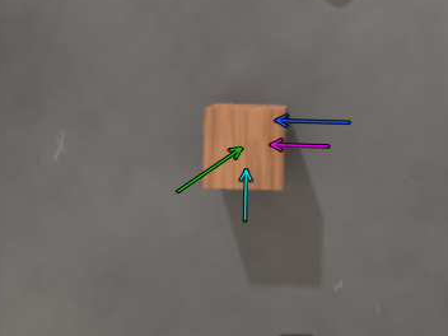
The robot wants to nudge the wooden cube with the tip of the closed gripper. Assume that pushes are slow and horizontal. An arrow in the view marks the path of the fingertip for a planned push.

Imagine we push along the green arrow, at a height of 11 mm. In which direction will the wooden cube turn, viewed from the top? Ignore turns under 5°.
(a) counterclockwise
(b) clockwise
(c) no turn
a
